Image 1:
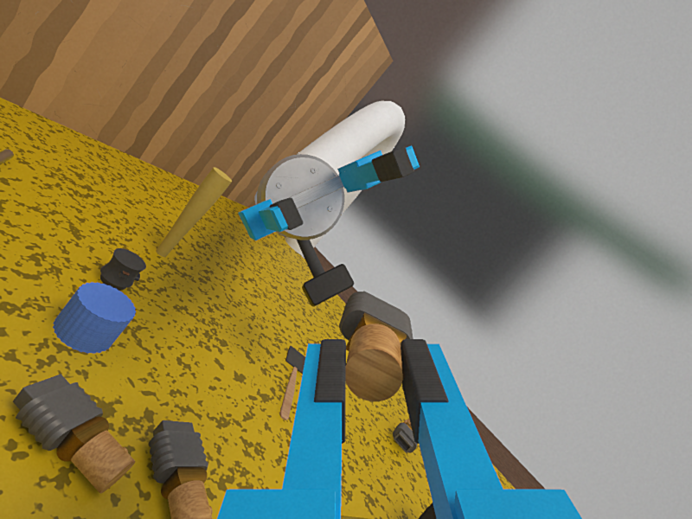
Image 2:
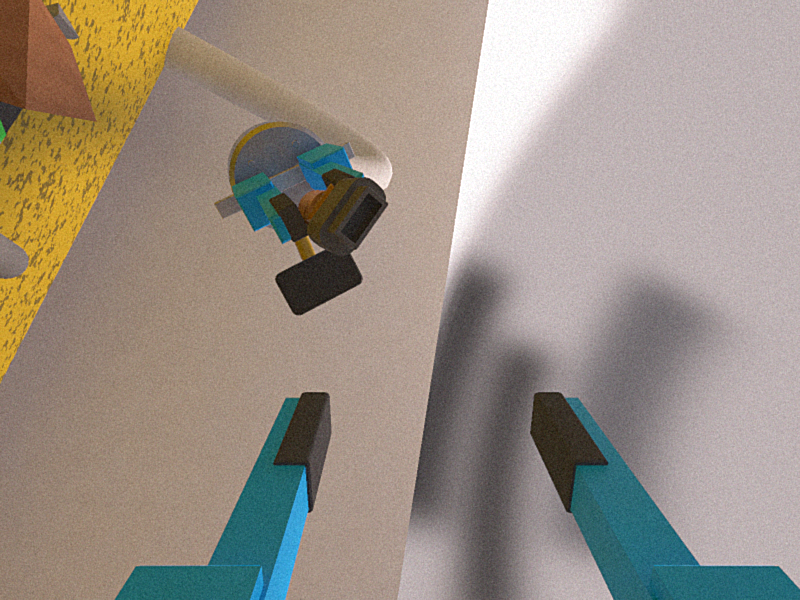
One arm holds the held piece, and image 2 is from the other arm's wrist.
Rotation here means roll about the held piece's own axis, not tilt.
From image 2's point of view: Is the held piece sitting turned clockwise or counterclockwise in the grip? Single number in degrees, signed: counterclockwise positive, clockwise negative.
27

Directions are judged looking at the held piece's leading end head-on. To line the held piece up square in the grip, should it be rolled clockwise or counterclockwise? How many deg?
clockwise, 27°

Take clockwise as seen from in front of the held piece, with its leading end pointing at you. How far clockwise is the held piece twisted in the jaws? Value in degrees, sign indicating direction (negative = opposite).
-27
